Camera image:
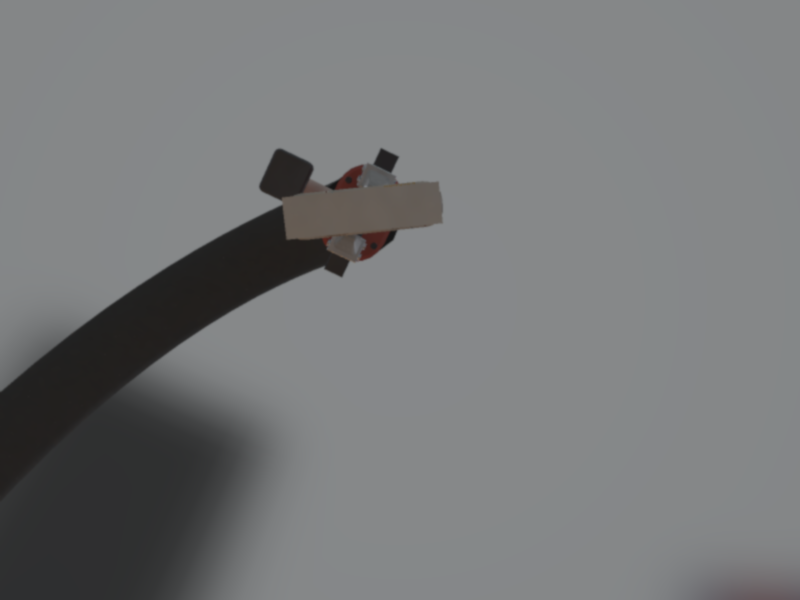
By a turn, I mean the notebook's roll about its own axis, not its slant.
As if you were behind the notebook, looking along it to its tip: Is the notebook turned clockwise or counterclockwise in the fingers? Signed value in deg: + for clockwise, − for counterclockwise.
31
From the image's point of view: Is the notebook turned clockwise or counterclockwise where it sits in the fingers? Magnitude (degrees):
31 degrees counterclockwise
